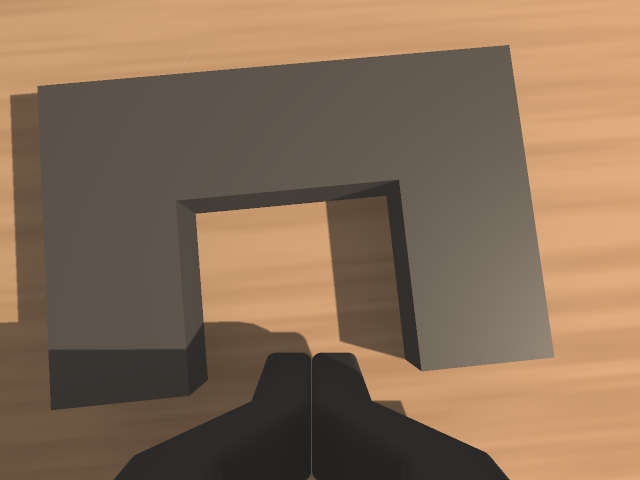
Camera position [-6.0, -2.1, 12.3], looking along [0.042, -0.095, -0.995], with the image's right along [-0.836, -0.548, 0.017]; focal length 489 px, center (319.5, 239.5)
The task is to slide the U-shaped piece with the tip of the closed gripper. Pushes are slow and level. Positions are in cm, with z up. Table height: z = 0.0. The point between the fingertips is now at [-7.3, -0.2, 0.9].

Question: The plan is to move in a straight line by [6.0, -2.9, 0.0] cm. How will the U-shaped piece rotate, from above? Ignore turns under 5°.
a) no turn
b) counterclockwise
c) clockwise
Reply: c
